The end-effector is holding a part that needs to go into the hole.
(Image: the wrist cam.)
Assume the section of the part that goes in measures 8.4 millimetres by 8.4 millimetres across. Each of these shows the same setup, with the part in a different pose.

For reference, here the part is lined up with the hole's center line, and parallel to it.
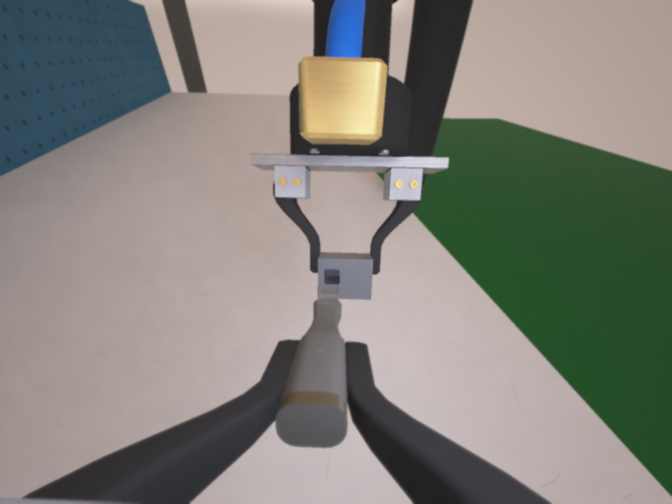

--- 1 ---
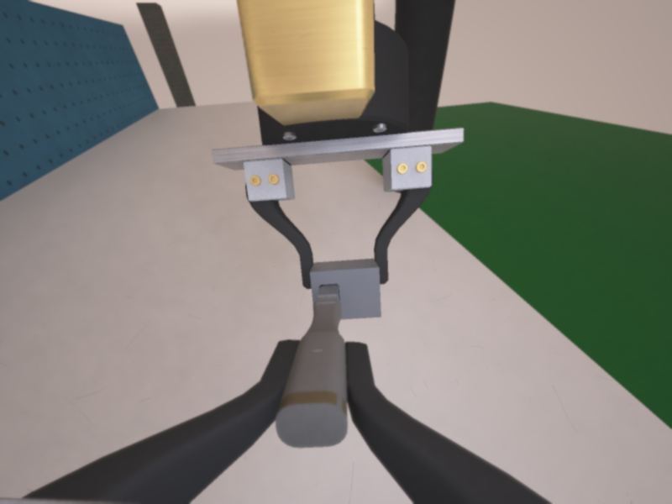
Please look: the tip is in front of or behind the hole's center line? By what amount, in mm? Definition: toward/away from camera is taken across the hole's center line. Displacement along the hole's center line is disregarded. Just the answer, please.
Behind, 0.2 mm
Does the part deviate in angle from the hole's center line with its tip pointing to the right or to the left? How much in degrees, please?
0 deg
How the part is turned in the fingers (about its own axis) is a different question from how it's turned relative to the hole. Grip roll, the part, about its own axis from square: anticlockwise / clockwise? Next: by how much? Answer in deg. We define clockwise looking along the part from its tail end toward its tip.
Anticlockwise, 6 deg
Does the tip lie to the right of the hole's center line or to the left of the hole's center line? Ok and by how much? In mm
0.0 mm
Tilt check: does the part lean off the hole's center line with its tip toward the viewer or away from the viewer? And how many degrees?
0 deg
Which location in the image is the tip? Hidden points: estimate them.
(329, 294)
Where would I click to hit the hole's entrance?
(329, 293)
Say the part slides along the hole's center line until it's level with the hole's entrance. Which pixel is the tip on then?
(329, 293)
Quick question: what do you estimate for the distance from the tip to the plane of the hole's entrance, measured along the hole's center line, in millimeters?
0.8 mm

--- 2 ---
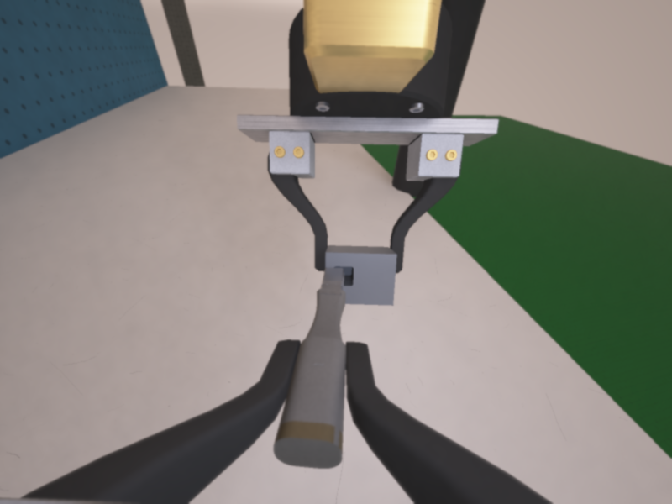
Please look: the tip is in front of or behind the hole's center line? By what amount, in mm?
In front, 0.4 mm
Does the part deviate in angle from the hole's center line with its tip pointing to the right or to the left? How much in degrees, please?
Right, 2 deg
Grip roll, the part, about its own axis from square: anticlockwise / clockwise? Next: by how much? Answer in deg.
0 deg
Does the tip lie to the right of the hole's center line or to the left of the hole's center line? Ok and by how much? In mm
Left, 4.0 mm
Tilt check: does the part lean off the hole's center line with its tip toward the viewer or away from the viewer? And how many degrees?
Toward, 13 deg
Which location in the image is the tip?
(334, 275)
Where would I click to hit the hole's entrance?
(343, 276)
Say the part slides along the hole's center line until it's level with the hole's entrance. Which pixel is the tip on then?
(334, 275)
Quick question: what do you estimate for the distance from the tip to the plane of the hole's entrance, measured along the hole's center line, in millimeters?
1.2 mm
